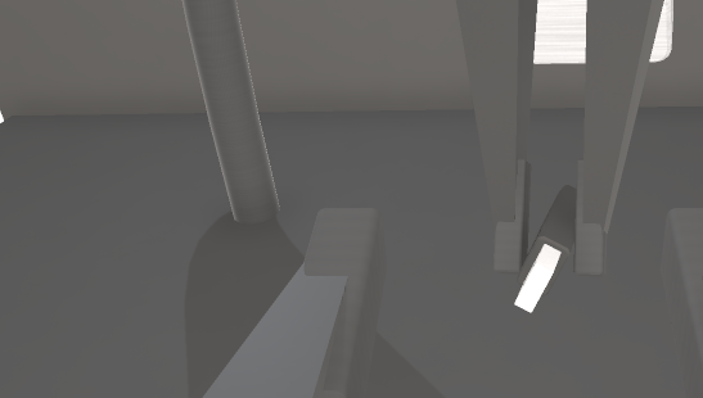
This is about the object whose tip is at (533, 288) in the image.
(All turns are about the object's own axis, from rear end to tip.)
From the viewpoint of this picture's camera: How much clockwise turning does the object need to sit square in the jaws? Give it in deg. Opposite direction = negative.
-28

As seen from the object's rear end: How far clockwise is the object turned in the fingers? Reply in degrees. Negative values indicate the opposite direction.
-28

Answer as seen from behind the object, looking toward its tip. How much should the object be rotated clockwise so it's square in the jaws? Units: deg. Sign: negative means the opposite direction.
+28

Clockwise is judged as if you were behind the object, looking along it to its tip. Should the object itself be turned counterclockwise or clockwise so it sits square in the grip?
Clockwise
